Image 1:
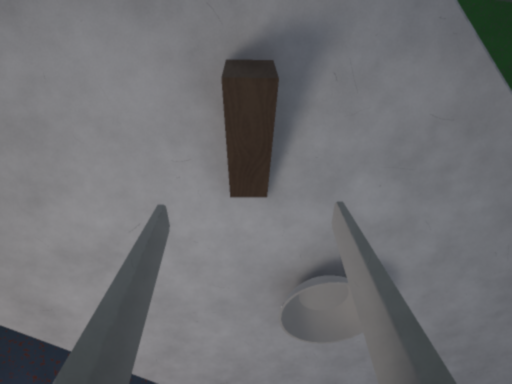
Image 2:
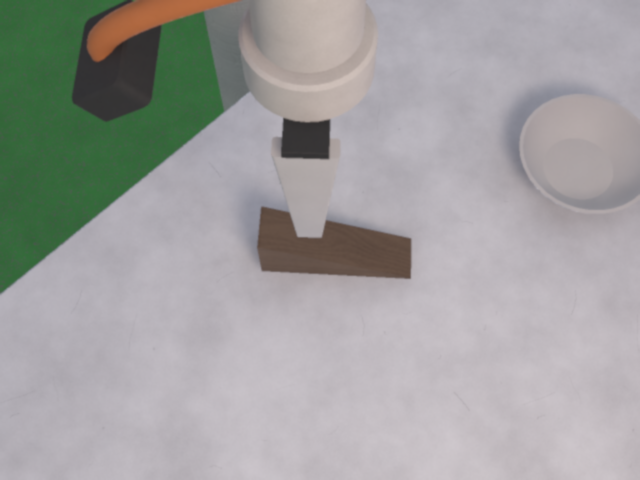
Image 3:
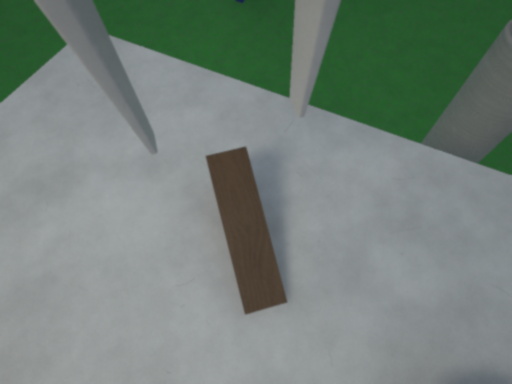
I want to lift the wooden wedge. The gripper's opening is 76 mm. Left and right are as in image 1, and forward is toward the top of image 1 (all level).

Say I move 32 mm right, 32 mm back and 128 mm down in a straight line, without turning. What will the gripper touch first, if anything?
The wooden wedge
